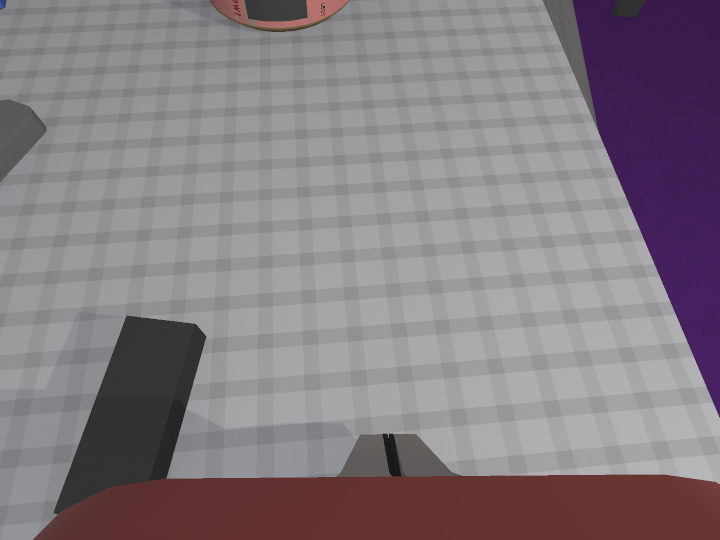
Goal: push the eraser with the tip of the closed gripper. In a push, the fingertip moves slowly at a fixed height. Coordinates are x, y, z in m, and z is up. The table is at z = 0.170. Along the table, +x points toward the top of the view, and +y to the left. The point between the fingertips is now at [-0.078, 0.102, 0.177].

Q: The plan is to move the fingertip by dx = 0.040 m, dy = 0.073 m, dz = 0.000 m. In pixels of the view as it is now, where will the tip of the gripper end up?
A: [149, 324]

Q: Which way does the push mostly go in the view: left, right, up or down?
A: left

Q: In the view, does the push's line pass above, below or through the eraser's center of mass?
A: Above it

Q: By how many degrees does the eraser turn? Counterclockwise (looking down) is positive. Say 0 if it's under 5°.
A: 40
